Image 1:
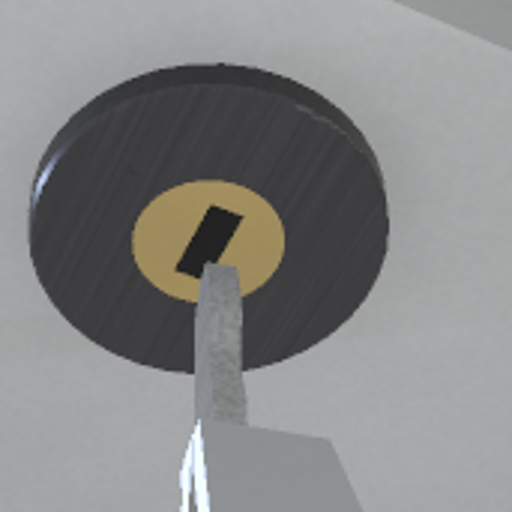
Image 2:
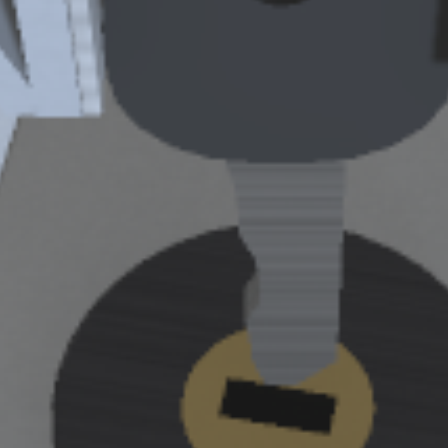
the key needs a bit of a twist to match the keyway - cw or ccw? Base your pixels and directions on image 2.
cw
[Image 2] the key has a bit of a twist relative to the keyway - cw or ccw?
ccw
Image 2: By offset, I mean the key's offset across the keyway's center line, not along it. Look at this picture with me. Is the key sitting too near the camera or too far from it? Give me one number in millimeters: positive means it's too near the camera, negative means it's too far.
-0.9 mm
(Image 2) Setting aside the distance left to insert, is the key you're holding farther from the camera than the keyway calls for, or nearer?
Farther
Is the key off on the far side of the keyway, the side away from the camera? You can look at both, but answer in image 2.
Yes
